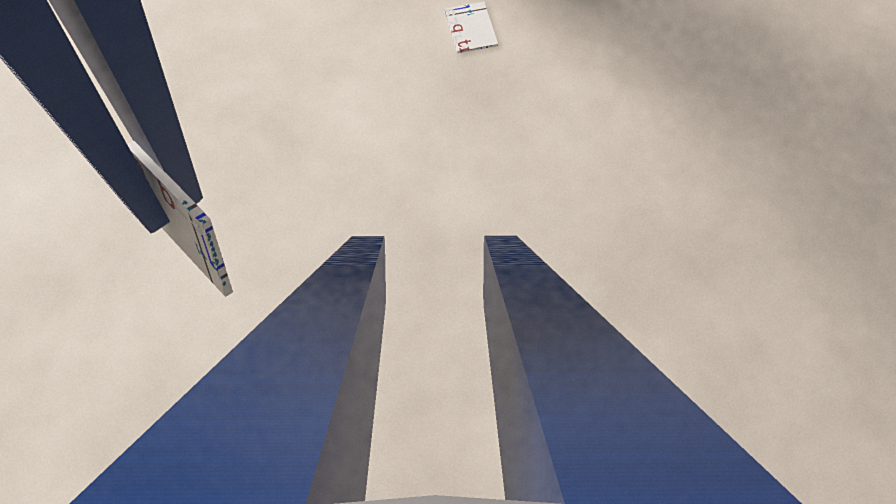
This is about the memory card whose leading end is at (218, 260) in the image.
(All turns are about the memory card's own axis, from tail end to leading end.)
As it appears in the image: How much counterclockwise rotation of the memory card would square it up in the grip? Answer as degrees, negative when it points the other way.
7.2
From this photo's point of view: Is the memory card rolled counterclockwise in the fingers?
No
